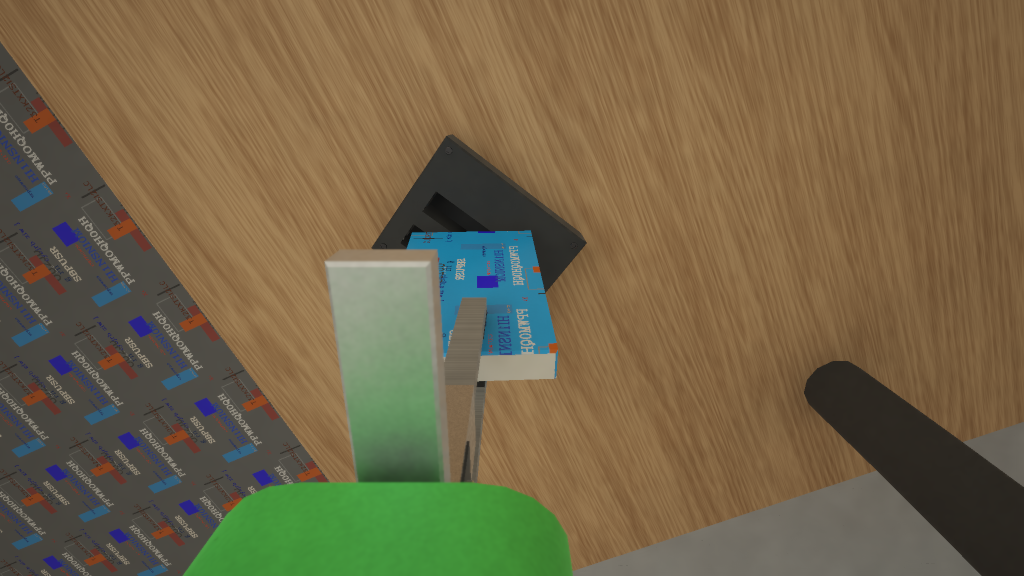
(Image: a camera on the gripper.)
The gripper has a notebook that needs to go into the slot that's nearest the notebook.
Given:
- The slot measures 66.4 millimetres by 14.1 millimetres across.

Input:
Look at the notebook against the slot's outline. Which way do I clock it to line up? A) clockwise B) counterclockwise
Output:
A
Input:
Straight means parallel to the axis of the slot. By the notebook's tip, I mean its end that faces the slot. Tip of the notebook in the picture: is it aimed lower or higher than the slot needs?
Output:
higher
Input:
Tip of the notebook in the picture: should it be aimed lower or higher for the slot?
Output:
lower
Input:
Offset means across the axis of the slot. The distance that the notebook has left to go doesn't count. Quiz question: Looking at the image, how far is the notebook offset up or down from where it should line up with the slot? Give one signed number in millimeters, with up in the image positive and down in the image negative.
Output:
-1 mm
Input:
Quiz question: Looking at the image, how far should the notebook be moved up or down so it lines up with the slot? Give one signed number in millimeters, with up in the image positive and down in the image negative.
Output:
+1 mm
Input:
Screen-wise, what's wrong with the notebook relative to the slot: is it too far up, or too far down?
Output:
It's too far down on the screen.
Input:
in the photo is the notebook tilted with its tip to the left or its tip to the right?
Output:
left
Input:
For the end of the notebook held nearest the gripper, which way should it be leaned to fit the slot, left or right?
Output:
left
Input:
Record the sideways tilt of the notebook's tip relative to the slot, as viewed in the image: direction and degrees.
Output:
Left, 3°
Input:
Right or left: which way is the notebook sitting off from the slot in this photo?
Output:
left
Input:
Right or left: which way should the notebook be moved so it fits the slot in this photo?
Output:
right
